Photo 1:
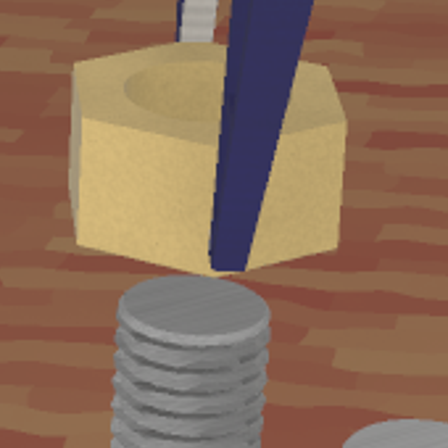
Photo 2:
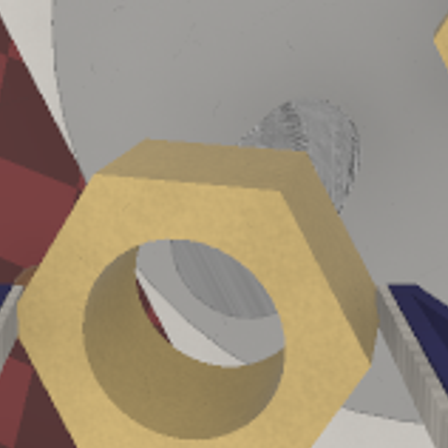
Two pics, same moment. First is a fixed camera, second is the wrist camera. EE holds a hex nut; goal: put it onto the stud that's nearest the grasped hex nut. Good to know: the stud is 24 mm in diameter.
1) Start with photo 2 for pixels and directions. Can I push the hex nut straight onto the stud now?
Yes. It's lined up and straight, so guide it straight on.
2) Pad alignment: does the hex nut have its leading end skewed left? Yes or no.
no
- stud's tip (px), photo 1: [194, 304]
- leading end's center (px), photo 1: [200, 217]
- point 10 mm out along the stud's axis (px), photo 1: [198, 244]
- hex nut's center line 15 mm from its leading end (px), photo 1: [205, 125]
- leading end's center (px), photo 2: [220, 280]
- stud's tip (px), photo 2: [241, 248]
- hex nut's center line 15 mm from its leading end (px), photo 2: [193, 323]
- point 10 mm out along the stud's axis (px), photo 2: [227, 269]
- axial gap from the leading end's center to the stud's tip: 14.6 mm
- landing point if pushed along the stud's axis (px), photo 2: [242, 248]
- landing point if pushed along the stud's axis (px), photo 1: [194, 305]
